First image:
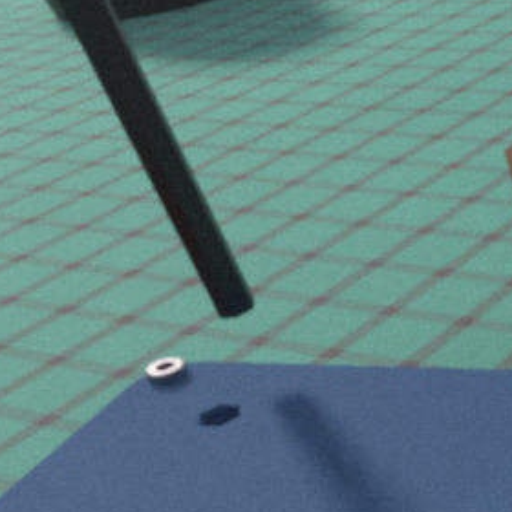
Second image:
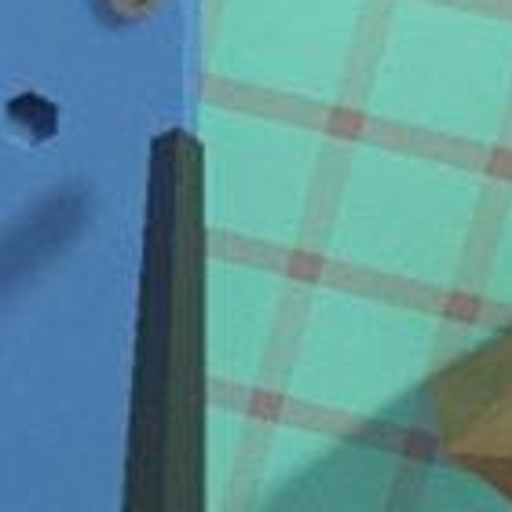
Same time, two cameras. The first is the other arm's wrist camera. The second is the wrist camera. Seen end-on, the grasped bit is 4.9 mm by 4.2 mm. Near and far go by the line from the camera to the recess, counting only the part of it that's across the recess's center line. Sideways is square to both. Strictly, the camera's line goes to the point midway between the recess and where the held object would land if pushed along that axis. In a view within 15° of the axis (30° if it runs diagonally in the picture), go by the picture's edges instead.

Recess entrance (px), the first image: [219, 415]
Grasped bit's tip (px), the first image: [238, 310]
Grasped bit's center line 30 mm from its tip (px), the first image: [115, 63]
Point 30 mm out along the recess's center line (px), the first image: [128, 163]
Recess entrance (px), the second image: [30, 120]
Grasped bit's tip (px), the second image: [177, 155]
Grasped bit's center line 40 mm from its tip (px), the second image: [165, 471]
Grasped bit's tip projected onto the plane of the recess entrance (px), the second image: [175, 105]
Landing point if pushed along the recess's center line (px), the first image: [256, 365]
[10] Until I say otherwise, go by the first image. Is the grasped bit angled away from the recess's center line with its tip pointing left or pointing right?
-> Right
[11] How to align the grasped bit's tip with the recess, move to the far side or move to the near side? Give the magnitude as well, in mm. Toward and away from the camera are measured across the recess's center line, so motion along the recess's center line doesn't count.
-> Near side, 10 mm
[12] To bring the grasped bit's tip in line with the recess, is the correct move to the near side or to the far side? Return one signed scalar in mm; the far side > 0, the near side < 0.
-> -10
